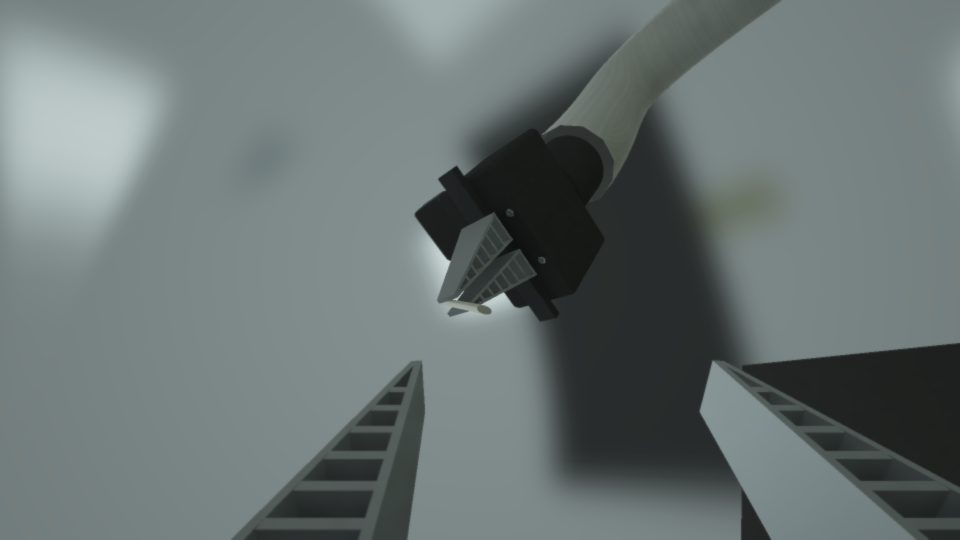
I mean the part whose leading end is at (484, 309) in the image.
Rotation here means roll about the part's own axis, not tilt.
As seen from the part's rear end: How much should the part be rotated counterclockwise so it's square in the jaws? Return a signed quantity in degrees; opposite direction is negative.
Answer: 32
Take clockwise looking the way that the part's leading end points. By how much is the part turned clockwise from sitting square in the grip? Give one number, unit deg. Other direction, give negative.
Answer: 32
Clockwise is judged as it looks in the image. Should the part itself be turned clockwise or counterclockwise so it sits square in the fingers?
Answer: Clockwise
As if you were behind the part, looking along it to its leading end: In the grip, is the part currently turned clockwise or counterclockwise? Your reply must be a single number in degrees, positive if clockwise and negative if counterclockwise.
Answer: 32
